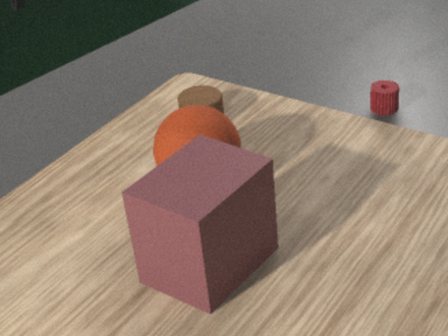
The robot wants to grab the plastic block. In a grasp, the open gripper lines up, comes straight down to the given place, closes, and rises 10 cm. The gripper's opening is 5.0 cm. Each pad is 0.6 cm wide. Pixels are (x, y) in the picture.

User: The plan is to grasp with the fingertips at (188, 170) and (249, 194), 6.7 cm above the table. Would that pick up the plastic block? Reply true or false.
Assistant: false
